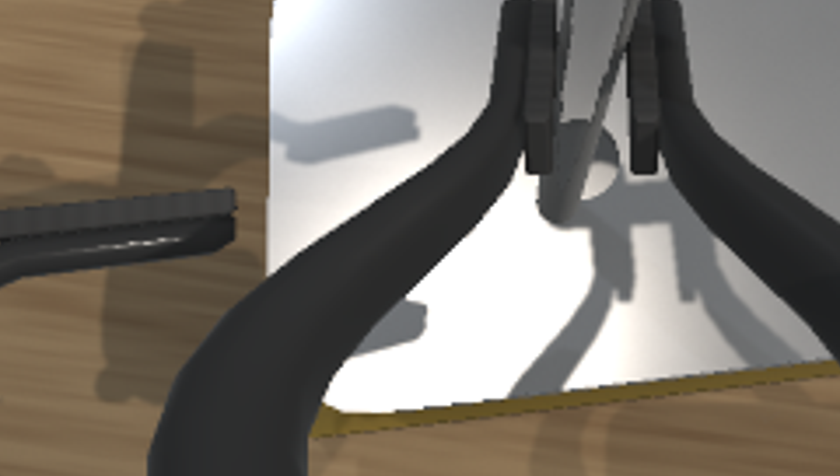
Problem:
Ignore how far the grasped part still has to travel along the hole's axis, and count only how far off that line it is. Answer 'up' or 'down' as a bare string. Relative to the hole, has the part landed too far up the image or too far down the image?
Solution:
down

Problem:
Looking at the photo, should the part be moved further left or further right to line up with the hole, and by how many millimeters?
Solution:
Further right, 3 mm

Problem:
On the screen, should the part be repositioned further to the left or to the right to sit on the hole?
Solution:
It should be repositioned further to the right.

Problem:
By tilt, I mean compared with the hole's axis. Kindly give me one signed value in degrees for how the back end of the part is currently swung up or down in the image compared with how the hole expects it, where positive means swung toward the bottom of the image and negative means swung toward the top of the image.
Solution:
-4°

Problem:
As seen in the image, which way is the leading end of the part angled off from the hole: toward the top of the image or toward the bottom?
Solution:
bottom

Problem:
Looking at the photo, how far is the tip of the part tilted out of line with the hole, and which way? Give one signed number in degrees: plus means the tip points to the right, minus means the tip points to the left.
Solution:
-5°
